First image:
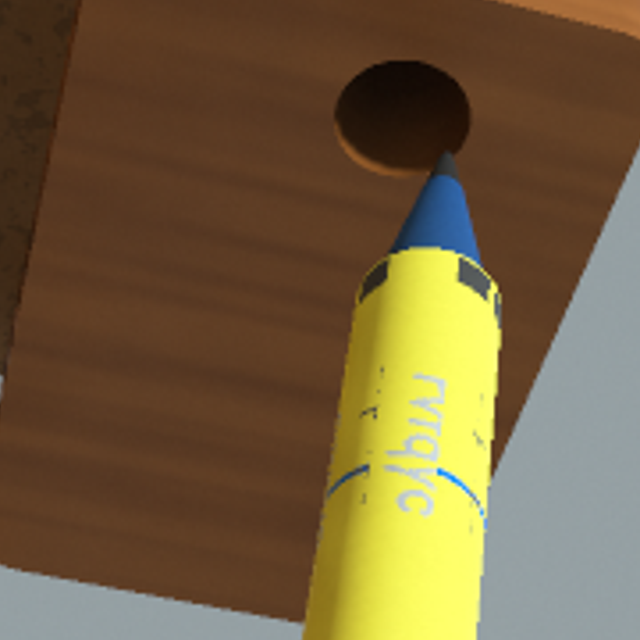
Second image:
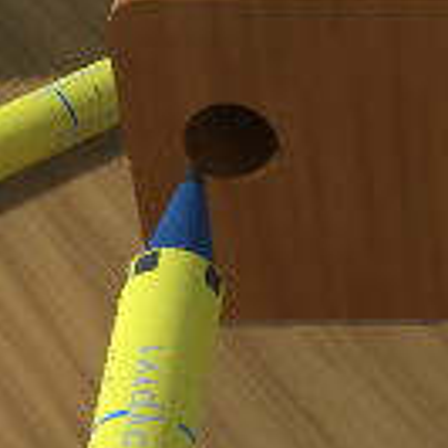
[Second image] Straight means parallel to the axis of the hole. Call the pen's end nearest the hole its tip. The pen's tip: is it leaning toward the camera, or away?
toward

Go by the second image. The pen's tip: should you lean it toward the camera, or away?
away

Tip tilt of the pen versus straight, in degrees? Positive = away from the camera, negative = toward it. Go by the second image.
-5.6°

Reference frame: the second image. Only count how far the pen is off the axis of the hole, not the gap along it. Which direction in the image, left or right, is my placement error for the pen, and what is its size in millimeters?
Left, 3 mm

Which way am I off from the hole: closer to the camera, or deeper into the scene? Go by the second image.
Closer to the camera.
